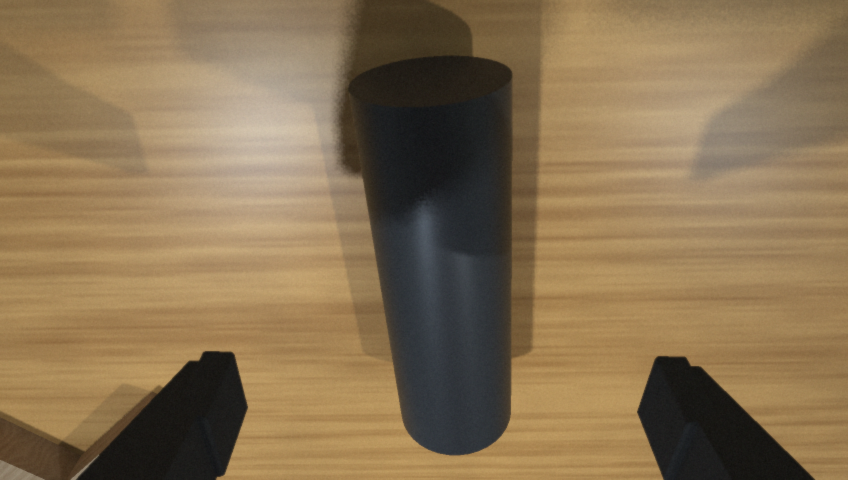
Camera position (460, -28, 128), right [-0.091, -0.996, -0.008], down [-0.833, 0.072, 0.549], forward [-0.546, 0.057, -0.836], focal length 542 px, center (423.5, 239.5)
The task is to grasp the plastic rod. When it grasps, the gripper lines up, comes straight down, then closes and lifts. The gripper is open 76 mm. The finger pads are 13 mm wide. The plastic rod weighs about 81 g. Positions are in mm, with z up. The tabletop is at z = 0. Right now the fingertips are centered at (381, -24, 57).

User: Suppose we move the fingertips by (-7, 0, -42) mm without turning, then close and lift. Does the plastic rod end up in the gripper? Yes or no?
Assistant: Yes

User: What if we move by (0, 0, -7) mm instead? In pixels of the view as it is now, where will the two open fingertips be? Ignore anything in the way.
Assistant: (252, 353) and (633, 357)

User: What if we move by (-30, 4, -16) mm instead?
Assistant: (278, 415) and (591, 419)

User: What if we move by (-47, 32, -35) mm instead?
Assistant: (215, 406) and (474, 409)

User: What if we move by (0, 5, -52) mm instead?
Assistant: (278, 233) and (560, 236)
